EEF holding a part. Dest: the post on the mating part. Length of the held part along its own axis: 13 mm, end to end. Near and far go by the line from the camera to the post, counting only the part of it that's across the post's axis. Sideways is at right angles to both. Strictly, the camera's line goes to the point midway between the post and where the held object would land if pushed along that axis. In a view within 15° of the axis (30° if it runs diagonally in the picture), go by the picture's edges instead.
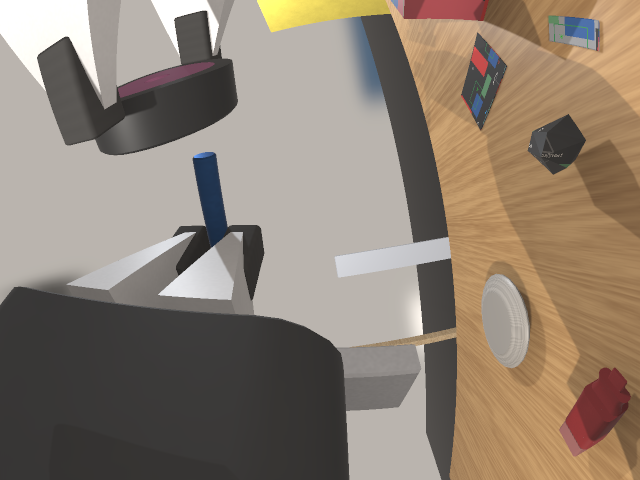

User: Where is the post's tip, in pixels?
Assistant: (204, 154)

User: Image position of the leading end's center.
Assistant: (167, 119)

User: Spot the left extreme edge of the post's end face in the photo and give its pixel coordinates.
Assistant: (193, 157)

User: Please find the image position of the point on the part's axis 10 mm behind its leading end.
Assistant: (158, 87)

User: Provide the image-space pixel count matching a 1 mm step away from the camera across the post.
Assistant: 0.9

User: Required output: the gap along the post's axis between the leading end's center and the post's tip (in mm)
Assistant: 10.7 mm

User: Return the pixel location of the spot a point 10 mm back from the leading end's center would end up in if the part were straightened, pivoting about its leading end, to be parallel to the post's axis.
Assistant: (162, 86)

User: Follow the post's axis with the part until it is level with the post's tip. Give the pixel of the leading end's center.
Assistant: (172, 154)

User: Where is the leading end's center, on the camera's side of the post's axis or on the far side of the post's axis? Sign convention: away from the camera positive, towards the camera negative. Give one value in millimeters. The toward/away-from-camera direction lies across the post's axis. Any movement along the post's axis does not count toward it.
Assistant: 8.6

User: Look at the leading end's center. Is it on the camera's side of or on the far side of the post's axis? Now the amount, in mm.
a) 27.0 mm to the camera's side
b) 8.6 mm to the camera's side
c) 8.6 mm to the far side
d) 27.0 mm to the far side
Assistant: c

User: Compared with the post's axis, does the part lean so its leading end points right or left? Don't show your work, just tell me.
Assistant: right

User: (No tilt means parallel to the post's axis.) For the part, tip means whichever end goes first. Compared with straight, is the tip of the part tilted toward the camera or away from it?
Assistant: The tip is tilted 10° away from the camera.

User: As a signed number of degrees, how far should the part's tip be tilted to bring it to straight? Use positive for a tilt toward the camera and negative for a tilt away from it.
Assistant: +10°

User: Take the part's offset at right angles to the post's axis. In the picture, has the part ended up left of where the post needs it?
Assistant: Yes
